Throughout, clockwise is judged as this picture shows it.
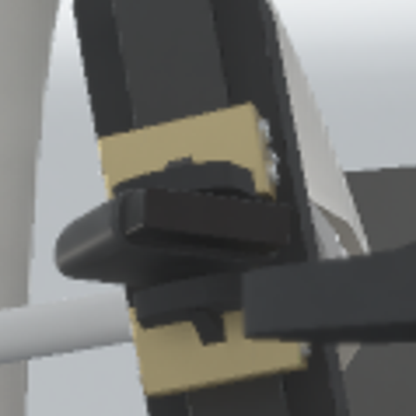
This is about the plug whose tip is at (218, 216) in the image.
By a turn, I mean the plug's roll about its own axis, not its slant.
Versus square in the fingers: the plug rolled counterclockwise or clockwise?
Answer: clockwise
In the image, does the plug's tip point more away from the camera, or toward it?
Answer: toward
